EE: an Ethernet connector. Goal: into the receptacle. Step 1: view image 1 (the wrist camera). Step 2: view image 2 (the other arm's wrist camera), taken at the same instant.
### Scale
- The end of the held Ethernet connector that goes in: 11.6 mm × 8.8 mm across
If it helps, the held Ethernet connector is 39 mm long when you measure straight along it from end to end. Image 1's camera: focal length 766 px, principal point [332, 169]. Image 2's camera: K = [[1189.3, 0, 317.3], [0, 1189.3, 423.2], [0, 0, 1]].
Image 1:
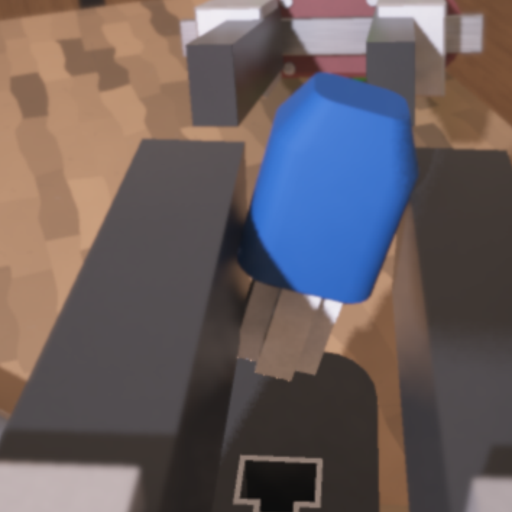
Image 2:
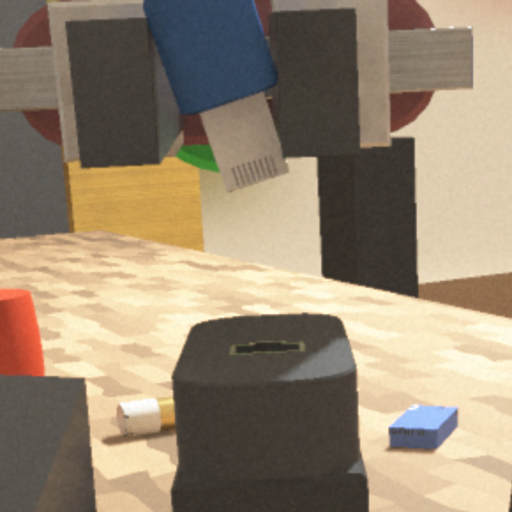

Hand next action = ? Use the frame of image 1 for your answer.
Tilt the Ethernet connector's rear end 16° to the left and 7° toward the viewer, pivoting on its tip. Then slide it straight in.
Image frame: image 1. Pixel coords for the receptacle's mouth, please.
[279, 480]
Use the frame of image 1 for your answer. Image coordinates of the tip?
[275, 350]
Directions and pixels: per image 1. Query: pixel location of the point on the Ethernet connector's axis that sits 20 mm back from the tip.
[315, 232]
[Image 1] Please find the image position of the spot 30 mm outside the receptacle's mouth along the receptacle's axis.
[275, 354]
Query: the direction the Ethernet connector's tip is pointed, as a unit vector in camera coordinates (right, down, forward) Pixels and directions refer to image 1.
[-0.29, 0.86, 0.42]
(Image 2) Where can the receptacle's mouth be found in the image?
[267, 348]
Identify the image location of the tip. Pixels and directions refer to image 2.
[258, 179]
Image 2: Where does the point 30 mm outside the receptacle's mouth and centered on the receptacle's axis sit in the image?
[257, 183]
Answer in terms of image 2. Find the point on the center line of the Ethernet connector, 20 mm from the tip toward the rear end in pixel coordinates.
[220, 68]
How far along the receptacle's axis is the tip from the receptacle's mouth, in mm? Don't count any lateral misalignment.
30.8 mm
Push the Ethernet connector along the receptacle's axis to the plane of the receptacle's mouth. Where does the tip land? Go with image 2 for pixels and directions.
[267, 348]
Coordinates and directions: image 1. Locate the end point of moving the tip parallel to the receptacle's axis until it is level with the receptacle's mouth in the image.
[278, 480]
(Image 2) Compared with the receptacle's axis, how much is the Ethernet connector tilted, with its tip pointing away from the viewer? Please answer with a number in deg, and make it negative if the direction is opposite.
9
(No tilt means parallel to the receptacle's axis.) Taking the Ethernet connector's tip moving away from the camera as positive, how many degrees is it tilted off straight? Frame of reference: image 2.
9°
